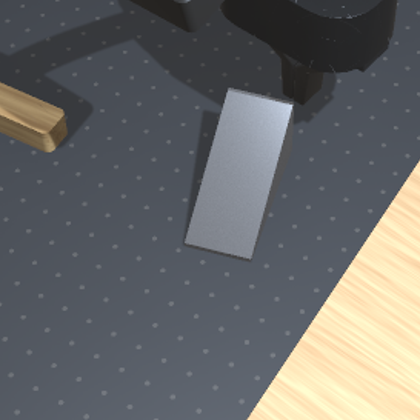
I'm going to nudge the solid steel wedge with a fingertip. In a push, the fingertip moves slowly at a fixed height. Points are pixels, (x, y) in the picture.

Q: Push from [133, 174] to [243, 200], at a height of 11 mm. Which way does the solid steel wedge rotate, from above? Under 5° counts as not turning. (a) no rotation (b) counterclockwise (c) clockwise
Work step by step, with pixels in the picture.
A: In the picture, it goes mostly right.
The center of mass is at [246, 165].
The push's line passes below the center of mass.
Pushing right, below the center of mass, turns it counterclockwise.
Answer: b
